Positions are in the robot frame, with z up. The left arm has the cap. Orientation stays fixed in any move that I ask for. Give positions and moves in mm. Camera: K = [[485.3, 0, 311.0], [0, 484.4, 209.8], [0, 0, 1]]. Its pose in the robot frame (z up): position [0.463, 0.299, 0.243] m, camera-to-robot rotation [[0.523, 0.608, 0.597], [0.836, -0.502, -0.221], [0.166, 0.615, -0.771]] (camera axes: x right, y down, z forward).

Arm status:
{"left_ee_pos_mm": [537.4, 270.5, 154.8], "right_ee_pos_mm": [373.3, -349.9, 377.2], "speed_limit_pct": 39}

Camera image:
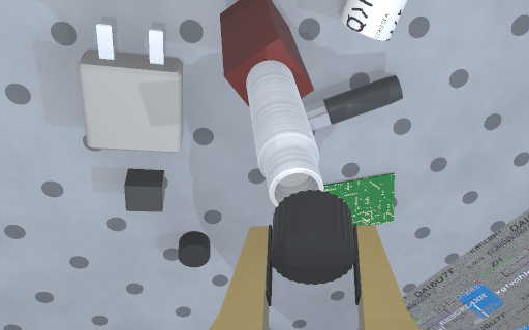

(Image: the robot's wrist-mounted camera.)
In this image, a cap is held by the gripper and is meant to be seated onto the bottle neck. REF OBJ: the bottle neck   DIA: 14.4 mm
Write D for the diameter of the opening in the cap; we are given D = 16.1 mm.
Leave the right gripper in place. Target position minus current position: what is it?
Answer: [0.0, 0.0, 0.0]
